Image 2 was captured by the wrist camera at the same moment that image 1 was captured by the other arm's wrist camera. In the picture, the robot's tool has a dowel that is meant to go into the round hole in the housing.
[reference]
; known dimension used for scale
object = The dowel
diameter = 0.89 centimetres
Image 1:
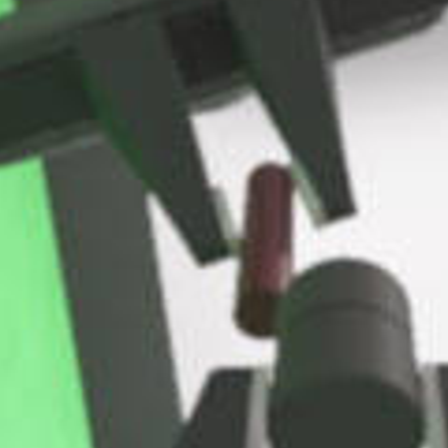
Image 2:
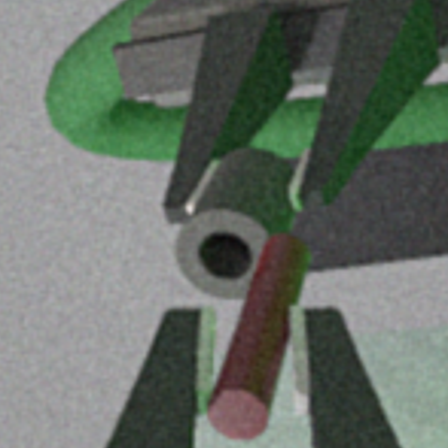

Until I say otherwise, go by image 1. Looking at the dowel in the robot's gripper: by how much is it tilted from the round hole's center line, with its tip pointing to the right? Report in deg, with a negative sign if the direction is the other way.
1.4
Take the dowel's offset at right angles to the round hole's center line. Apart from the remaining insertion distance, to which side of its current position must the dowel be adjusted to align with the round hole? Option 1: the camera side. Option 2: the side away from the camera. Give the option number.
1
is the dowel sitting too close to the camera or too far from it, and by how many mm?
too far from the camera, 1.2 mm
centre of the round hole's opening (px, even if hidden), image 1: (344, 315)
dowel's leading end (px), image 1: (262, 314)
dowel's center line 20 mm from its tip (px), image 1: (266, 248)
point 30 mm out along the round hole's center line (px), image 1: (343, 219)
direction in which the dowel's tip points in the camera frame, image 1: [0.04, 0.40, -0.92]
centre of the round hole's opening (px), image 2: (225, 256)
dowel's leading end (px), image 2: (286, 255)
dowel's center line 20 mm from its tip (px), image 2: (267, 317)
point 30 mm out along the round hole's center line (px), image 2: (180, 352)
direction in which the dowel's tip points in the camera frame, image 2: [0.18, -0.41, 0.89]
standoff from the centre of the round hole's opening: 1.2 mm
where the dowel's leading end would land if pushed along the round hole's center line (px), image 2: (287, 251)
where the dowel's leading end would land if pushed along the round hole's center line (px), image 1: (262, 319)
